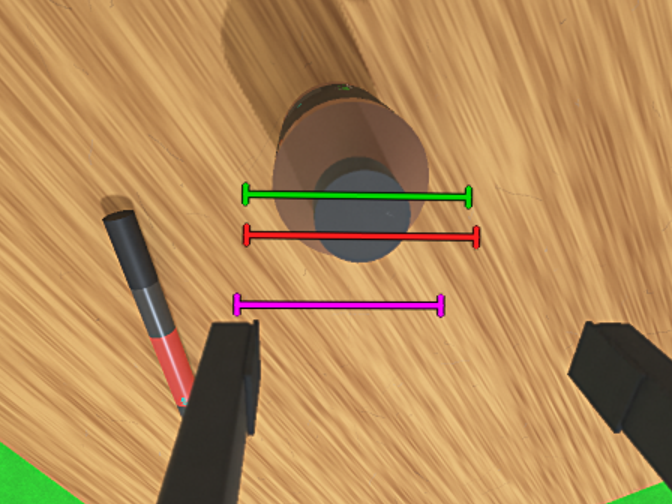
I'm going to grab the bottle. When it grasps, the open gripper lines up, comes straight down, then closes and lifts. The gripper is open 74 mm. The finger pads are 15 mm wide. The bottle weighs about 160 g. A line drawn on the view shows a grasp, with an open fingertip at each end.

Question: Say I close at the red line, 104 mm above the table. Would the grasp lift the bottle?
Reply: Yes.
